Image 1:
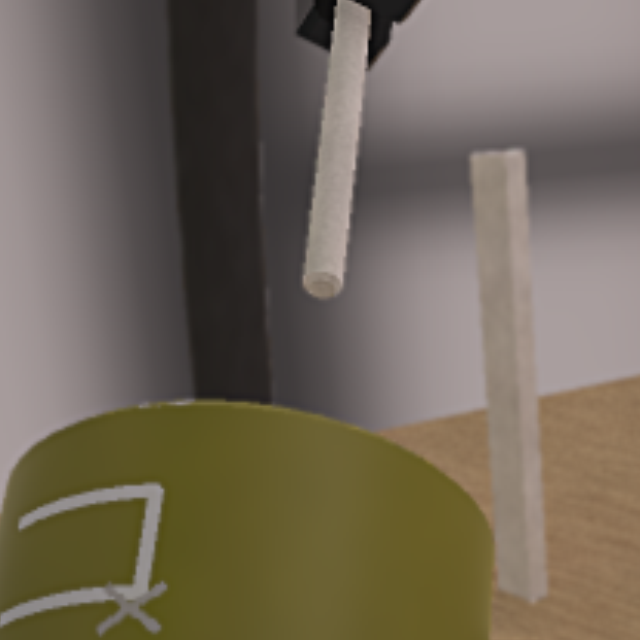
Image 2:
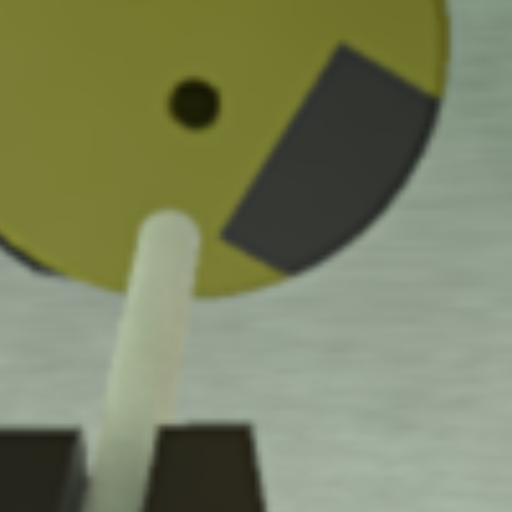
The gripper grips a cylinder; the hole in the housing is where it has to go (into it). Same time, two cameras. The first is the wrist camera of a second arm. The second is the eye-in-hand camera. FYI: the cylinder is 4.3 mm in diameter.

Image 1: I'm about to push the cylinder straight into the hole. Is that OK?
Yes. It's lined up and straight, so guide it straight in.
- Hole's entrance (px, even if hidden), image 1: (292, 550)
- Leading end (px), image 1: (322, 289)
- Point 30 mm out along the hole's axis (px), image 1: (320, 301)
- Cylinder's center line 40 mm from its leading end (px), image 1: (352, 17)
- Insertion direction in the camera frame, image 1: [-0.08, 0.91, -0.40]
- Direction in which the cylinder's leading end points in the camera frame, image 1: [-0.08, 0.91, -0.40]
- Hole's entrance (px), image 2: (194, 105)
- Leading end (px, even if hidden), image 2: (170, 235)
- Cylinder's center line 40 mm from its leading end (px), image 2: (125, 483)
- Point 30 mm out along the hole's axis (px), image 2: (172, 228)
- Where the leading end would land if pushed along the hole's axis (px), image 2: (194, 105)
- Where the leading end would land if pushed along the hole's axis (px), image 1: (292, 549)
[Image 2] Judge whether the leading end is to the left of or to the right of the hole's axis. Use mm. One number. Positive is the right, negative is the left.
-0.1
